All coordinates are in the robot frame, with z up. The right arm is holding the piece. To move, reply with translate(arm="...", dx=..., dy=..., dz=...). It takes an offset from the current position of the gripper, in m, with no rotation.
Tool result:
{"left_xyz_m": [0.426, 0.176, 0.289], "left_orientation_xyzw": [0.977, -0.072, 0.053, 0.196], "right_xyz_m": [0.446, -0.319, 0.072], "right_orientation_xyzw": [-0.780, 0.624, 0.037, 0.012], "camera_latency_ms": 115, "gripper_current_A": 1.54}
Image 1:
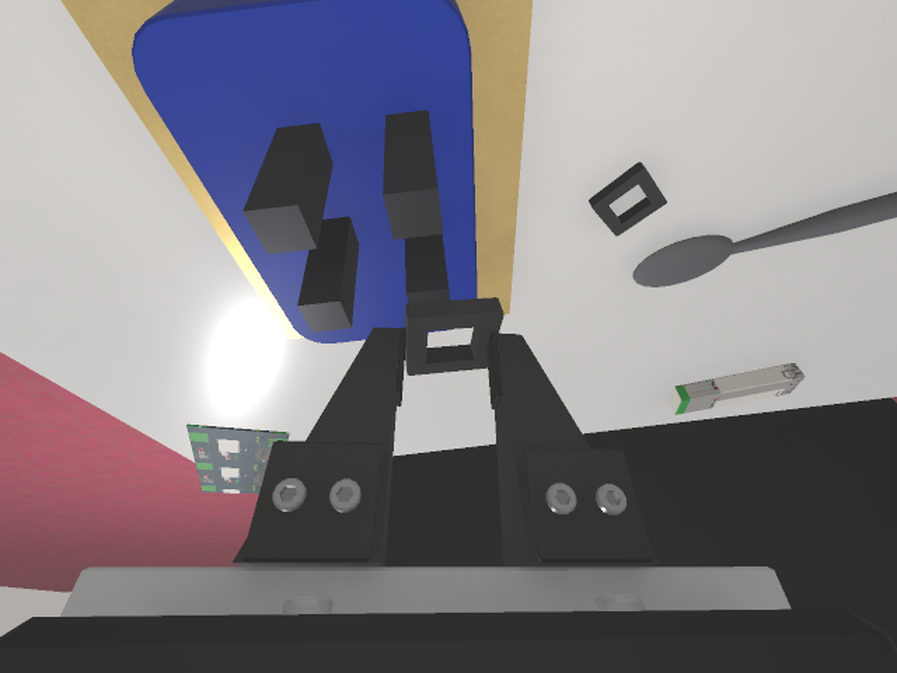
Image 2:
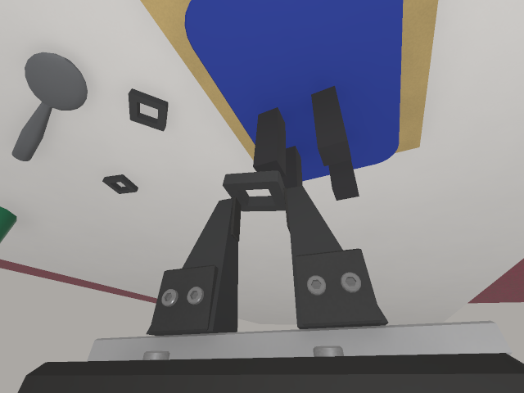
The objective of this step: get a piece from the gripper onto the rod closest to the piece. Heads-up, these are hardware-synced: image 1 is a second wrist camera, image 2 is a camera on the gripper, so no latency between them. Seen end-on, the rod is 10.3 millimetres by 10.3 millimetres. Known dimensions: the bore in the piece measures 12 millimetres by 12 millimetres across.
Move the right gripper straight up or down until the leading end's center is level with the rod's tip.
translate(arm="right", dx=0.000, dy=0.000, dz=-0.008)
